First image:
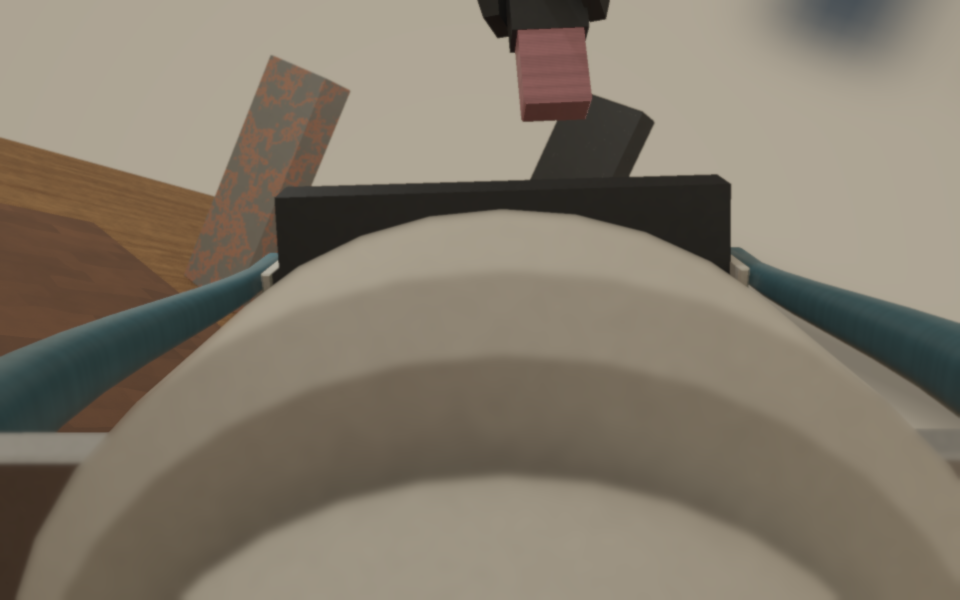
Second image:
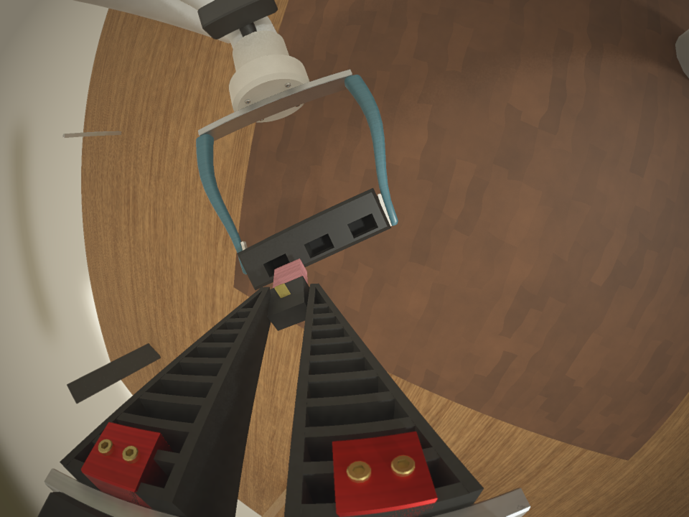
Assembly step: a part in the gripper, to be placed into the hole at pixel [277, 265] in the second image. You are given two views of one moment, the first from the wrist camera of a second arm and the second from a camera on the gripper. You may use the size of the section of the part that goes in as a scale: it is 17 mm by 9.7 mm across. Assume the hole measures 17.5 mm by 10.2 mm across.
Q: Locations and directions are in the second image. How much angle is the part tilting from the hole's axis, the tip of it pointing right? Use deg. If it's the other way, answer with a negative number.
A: -10

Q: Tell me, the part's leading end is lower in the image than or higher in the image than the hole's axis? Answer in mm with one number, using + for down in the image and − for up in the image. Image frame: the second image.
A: -1
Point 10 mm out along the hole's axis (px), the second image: [273, 268]
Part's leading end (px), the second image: [290, 269]

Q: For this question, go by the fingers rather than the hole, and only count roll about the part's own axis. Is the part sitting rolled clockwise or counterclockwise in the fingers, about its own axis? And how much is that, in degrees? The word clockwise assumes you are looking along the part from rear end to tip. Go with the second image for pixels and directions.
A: 19° counterclockwise

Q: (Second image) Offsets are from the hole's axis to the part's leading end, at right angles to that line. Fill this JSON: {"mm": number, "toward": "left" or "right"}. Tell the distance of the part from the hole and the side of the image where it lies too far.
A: {"mm": 13, "toward": "right"}

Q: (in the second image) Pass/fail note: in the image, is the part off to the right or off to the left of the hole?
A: Off to the right
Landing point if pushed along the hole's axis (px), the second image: [296, 264]
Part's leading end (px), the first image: [556, 111]
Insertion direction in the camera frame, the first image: [0.03, 0.99, 0.12]
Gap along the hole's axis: 18 mm
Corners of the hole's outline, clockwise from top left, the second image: [263, 264], [285, 253], [292, 267], [269, 277]
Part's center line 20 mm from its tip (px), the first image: [549, 43]
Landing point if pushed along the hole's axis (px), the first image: [557, 181]

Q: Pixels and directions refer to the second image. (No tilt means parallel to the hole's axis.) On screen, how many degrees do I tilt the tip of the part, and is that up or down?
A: 20°, down

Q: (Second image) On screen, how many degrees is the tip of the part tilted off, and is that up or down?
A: 20°, up

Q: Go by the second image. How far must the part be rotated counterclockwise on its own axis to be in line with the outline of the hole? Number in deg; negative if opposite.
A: 2
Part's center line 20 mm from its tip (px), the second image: [290, 288]
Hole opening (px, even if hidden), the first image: [607, 179]

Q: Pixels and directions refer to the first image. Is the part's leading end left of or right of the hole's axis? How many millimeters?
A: 13 mm left

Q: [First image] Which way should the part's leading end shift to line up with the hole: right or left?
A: Right
